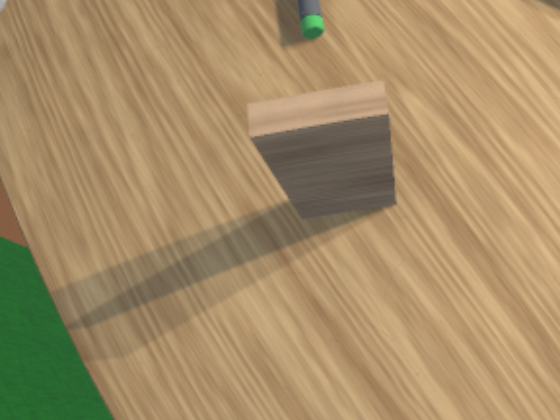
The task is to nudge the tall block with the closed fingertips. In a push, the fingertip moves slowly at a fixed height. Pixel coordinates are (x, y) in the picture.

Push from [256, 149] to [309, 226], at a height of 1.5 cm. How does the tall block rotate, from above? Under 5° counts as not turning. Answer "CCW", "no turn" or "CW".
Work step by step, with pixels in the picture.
In the picture, it goes mostly down.
The center of mass is at [334, 162]. Projected to the push's height, it's at [344, 191].
The push's line passes left of the center of mass.
Pushing down, left of the center of mass, turns it counterclockwise.
Answer: CCW
